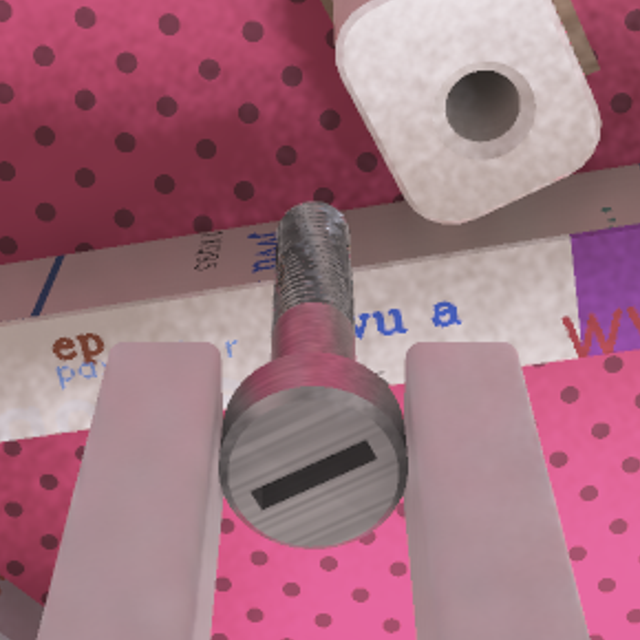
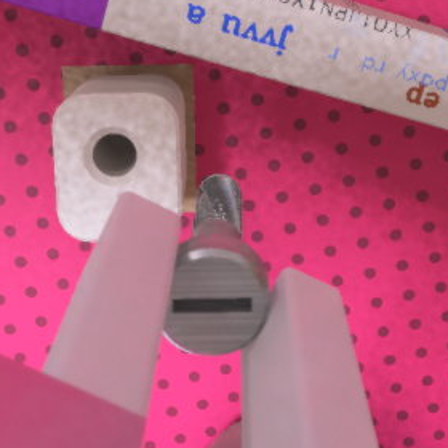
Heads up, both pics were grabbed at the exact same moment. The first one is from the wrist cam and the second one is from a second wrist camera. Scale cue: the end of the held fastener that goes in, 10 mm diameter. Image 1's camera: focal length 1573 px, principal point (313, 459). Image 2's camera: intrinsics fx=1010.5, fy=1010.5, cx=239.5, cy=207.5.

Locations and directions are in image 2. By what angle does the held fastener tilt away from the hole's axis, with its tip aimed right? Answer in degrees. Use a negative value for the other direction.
1.3
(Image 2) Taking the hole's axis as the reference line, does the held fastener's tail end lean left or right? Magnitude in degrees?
Left, 1.3°
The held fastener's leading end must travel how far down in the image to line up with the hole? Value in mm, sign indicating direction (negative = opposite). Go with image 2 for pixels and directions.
-3.9
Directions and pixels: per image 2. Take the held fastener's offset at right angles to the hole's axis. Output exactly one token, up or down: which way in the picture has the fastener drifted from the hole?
down
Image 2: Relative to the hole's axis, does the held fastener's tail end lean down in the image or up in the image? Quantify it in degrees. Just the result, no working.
Down, 3.2°
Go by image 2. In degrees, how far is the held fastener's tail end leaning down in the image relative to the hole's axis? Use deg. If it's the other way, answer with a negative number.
3.2
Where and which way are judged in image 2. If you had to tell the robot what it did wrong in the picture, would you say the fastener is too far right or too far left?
I'd say it's too far right.
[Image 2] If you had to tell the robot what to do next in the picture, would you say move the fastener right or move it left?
I'd say move it left.
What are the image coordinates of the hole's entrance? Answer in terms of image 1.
(484, 111)
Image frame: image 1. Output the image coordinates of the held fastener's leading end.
(313, 234)
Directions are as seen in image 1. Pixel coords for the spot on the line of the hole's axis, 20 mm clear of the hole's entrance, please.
(498, 167)
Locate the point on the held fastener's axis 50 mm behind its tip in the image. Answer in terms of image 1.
(313, 412)
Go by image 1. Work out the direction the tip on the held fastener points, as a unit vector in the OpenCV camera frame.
[0.00, -0.50, 0.86]
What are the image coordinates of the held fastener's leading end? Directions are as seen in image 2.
(219, 194)
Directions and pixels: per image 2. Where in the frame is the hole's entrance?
(114, 156)
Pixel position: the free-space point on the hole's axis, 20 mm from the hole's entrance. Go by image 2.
(105, 174)
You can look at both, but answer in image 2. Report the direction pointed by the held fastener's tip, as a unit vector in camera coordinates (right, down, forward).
[0.00, -0.30, 0.95]
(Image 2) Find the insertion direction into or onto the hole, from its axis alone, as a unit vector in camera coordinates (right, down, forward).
[-0.02, -0.24, 0.97]
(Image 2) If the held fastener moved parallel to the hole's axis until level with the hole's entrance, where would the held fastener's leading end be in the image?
(219, 172)
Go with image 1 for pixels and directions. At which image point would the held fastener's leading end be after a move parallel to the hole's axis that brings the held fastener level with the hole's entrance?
(312, 163)
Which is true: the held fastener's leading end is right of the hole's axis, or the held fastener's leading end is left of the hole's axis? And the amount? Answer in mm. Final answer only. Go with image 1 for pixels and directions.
Left, 25.6 mm
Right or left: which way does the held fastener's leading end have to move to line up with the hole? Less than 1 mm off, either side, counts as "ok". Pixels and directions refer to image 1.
Right
